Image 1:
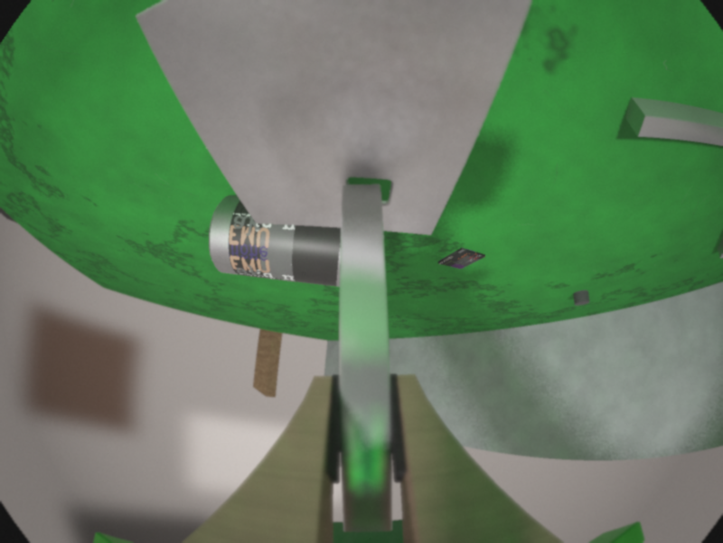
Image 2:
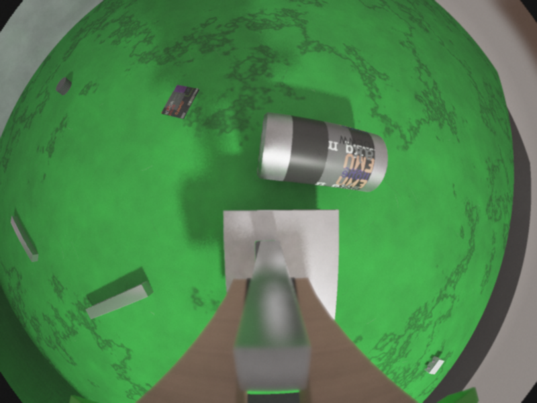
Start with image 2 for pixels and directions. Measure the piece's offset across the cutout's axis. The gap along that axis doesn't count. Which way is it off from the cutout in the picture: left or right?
Right

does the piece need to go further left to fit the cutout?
yes

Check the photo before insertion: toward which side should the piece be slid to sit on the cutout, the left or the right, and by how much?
The left, 2 mm

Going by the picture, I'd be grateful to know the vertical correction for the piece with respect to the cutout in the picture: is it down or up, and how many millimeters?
Down, 1 mm

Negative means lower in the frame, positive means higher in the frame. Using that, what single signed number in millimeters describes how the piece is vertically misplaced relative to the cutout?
+1 mm

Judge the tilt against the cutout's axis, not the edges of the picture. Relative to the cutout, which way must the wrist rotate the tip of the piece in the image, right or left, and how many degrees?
Left, 6 degrees

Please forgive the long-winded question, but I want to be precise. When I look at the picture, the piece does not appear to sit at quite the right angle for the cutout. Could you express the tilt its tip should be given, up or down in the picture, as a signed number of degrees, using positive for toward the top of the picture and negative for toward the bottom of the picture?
-3°
